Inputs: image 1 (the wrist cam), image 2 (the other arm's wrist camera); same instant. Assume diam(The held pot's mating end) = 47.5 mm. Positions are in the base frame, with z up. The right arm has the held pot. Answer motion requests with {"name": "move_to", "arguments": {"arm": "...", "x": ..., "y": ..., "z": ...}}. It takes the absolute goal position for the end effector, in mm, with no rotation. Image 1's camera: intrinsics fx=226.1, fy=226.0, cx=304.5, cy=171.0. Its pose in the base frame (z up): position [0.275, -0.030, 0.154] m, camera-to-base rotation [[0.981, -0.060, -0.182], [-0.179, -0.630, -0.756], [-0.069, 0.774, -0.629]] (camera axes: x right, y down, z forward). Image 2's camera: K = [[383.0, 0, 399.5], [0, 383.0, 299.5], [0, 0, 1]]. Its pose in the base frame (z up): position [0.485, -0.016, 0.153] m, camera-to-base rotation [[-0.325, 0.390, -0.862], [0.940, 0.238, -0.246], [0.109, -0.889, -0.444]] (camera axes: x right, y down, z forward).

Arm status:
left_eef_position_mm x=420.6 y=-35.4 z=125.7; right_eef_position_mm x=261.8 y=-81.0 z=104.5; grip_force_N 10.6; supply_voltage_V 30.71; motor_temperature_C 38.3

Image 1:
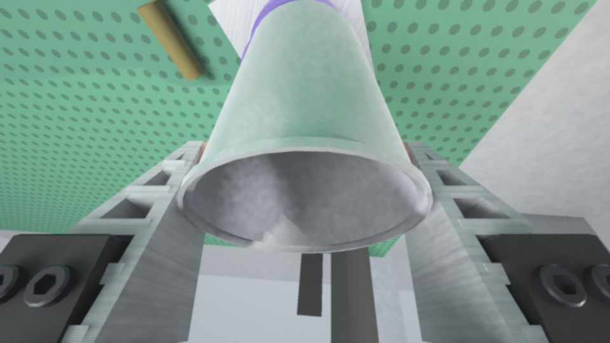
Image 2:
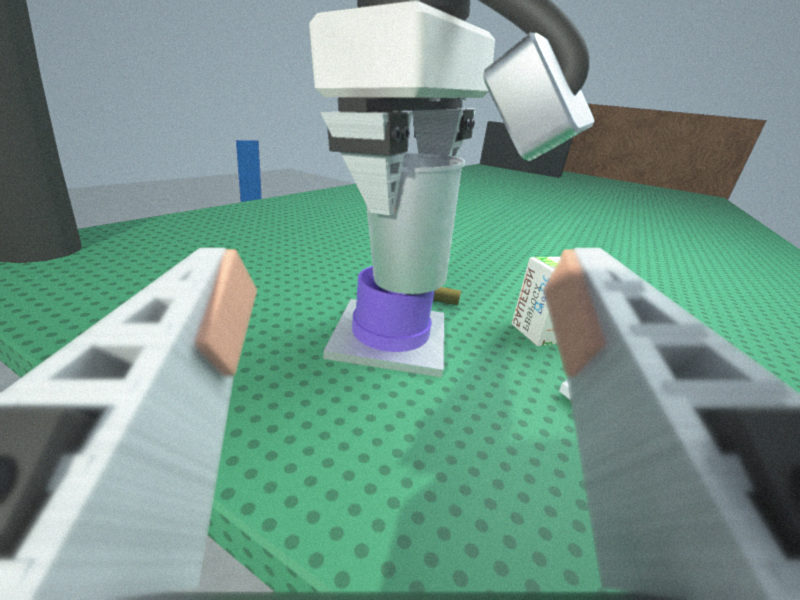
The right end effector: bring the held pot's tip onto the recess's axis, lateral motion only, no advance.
{"name": "move_to", "arguments": {"arm": "right", "x": 253.4, "y": -92.5, "z": 104.5}}

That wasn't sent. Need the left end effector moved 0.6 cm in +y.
{"name": "move_to", "arguments": {"arm": "left", "x": 420.6, "y": -29.4, "z": 125.7}}
